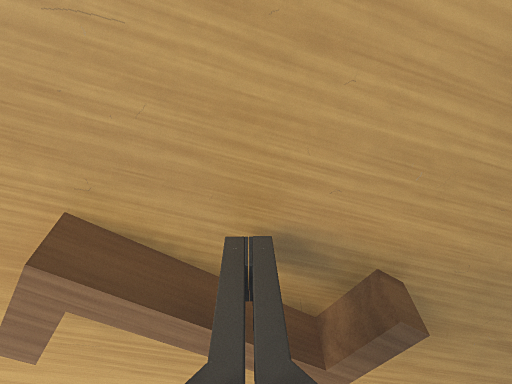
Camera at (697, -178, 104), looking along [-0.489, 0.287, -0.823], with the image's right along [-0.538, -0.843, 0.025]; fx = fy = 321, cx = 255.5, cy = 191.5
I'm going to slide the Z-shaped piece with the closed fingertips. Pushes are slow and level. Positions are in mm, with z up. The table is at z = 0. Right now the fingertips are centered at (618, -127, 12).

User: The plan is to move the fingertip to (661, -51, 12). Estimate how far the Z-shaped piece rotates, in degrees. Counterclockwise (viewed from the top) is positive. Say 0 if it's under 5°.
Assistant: 16
